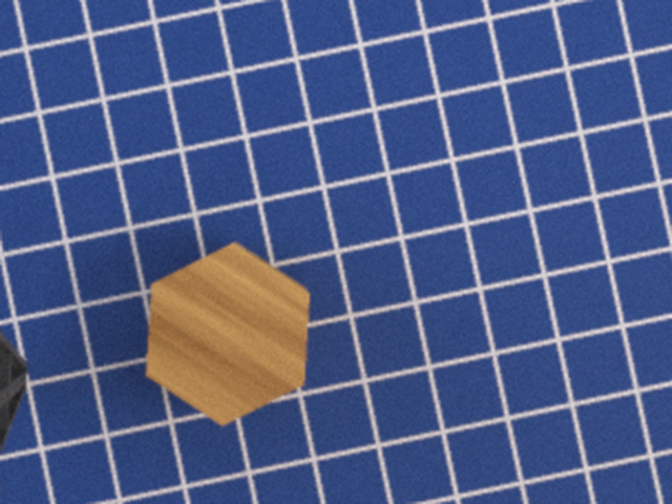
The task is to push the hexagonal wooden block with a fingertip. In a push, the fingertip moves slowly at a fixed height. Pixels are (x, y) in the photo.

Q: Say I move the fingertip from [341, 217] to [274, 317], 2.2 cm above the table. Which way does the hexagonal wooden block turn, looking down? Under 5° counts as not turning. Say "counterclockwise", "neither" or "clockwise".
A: clockwise
